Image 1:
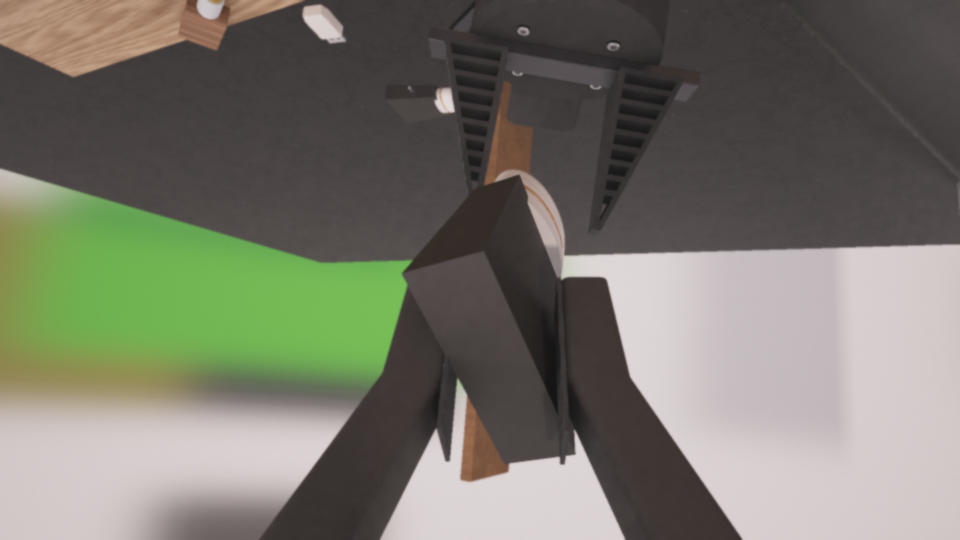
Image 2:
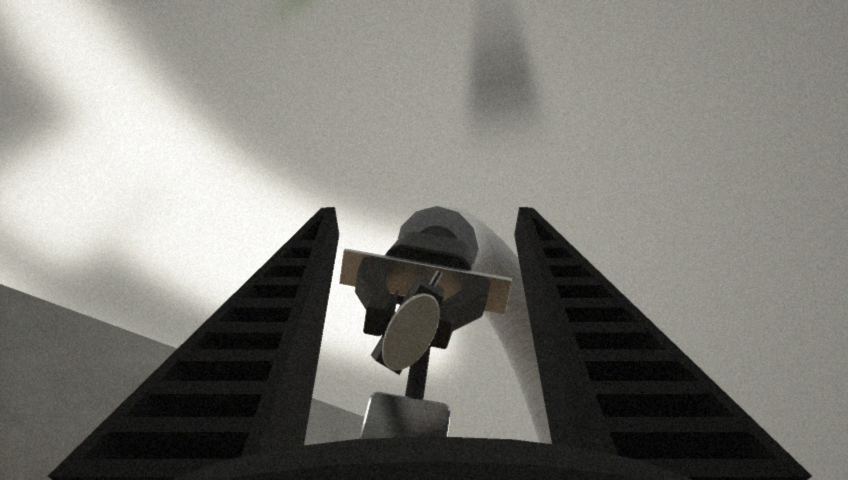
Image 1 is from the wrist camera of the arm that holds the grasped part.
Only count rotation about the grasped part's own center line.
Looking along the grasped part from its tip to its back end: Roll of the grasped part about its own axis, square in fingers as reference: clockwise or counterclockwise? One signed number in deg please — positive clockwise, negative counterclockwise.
20

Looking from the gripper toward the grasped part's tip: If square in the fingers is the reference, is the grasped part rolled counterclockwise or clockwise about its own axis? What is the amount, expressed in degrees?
counterclockwise, 20°

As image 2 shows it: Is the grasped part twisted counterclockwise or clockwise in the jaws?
clockwise

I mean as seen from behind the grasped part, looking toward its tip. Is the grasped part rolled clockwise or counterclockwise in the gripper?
counterclockwise
